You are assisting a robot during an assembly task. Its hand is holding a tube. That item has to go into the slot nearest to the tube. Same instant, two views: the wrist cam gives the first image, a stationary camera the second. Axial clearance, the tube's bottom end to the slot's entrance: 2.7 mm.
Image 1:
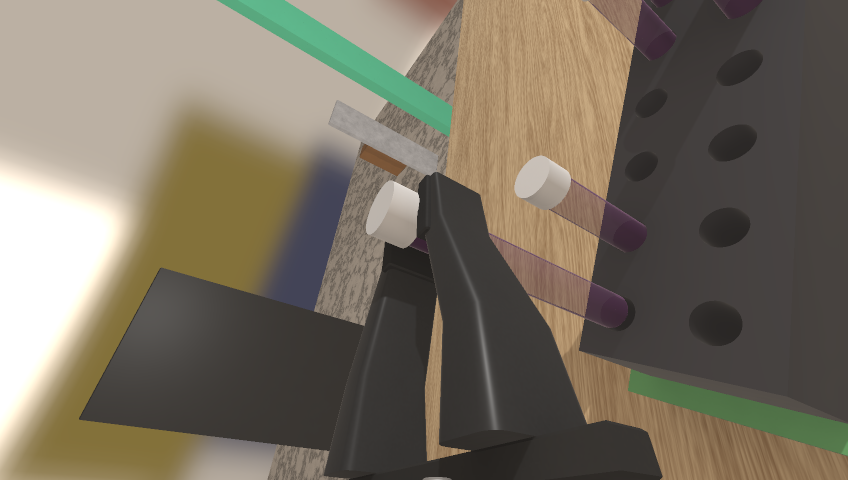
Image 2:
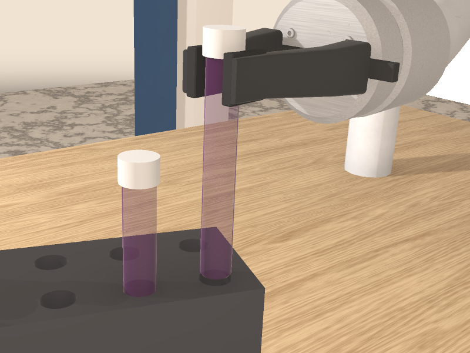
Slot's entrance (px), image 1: [617, 312]
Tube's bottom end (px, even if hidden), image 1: [612, 311]
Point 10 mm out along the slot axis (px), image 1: [602, 306]
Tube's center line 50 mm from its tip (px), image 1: [529, 274]
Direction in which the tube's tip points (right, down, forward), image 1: [0.84, 0.36, 0.42]
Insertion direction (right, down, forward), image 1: [0.84, 0.36, 0.42]
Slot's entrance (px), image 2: [215, 277]
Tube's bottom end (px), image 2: [215, 272]
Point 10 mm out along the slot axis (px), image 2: [215, 258]
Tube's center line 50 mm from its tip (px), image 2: [219, 172]
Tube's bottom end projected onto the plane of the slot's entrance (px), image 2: [215, 277]
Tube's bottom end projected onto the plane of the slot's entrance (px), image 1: [616, 313]
